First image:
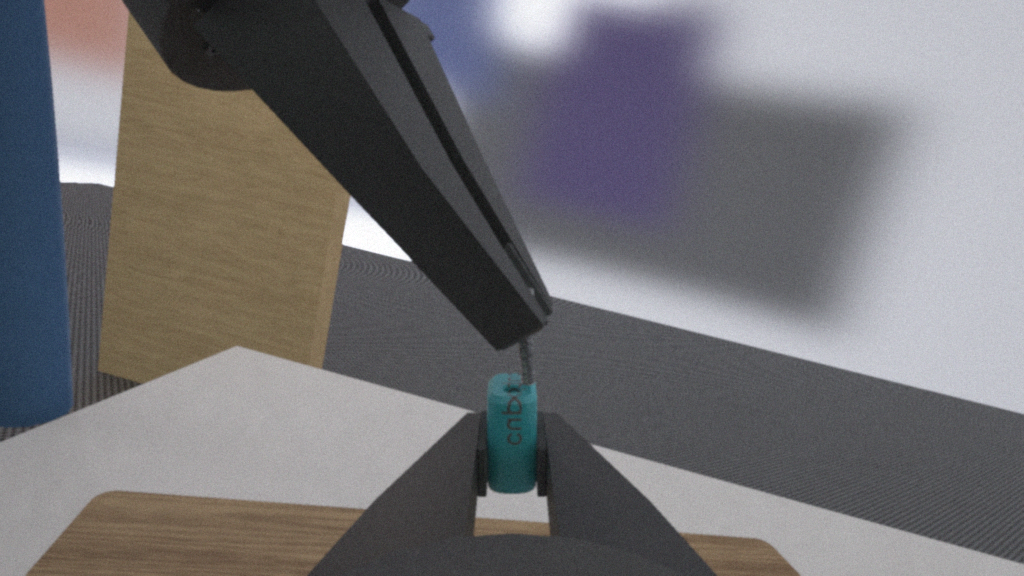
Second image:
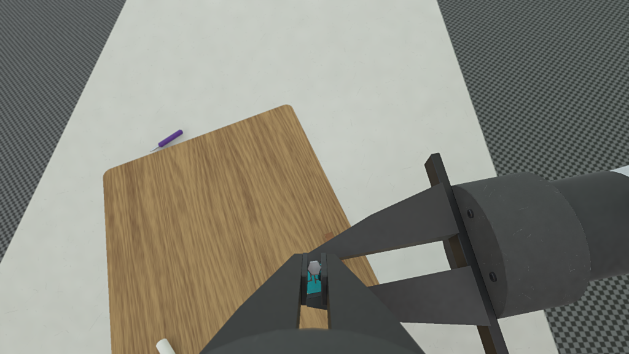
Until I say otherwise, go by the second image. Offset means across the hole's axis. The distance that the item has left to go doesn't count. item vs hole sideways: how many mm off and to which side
4 mm, left

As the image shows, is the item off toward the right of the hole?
No

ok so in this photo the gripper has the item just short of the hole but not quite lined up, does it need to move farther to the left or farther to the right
farther to the right

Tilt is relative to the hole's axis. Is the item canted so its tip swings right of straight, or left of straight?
Left

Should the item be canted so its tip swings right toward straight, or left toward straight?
Right

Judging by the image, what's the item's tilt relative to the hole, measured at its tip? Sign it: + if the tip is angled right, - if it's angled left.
-3°

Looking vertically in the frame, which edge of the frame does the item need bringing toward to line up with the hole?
The bottom edge

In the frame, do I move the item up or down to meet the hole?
down

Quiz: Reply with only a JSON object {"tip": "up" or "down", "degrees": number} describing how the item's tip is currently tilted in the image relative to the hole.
{"tip": "up", "degrees": 3}

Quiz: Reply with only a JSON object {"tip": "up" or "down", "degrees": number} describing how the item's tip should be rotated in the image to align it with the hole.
{"tip": "down", "degrees": 3}
